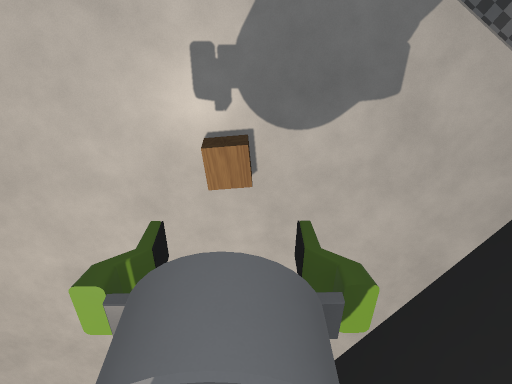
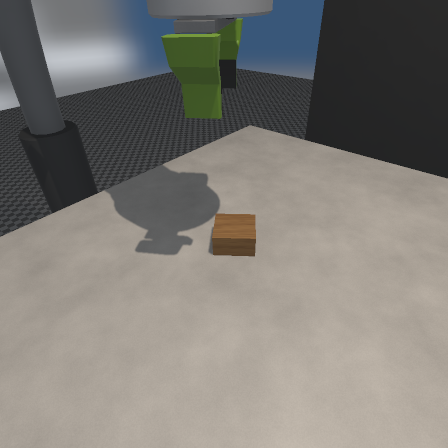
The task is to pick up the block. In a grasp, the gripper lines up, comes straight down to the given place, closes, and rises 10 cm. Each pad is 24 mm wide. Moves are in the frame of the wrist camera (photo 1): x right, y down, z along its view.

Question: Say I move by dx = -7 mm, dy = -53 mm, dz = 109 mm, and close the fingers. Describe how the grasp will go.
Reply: It's held firmly, and lifts cleanly.

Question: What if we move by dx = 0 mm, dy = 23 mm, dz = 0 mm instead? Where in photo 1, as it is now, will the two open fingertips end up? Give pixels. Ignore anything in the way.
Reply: [166, 283] and [295, 282]

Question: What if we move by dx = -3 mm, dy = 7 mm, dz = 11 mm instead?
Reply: [166, 249] and [288, 248]
